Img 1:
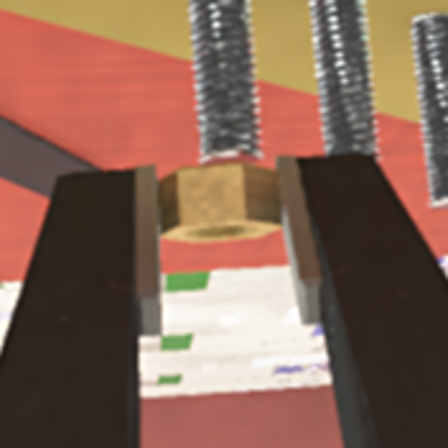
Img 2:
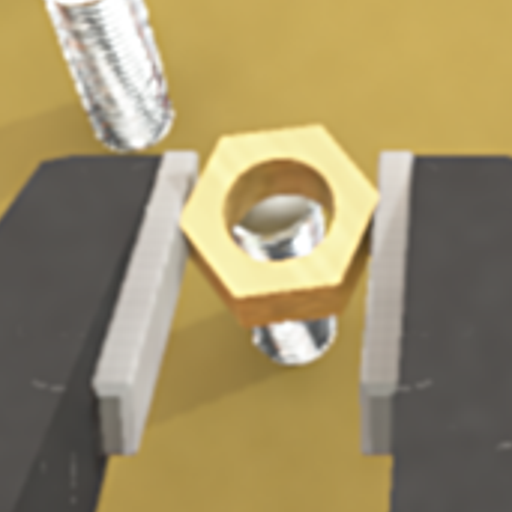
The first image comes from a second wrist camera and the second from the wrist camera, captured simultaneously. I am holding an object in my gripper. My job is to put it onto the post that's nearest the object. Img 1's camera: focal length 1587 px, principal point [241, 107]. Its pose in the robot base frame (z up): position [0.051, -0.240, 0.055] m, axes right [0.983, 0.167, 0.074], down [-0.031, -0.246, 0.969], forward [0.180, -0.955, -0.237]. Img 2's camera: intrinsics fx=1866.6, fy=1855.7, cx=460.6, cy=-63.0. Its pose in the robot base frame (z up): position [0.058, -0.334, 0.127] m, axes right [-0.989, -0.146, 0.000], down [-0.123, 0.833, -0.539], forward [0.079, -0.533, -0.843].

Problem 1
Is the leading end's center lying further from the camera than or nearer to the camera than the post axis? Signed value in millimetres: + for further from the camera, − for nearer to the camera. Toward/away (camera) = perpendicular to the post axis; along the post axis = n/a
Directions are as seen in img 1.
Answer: -4.2

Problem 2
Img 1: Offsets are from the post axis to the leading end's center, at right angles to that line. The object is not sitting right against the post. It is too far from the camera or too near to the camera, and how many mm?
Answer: Too near to the camera, by 4.2 mm.
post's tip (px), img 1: [231, 160]
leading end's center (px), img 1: [217, 174]
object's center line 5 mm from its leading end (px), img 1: [220, 230]
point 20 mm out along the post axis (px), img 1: [248, 384]
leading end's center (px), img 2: [285, 245]
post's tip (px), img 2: [267, 193]
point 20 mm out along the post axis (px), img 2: [232, 27]
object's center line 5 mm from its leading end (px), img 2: [279, 209]
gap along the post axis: 2.0 mm
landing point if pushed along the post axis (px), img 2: [288, 259]
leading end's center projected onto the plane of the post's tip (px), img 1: [215, 152]

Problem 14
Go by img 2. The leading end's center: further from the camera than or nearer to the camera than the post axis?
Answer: nearer

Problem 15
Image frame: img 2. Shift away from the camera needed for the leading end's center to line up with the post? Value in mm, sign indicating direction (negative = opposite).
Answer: 4.4
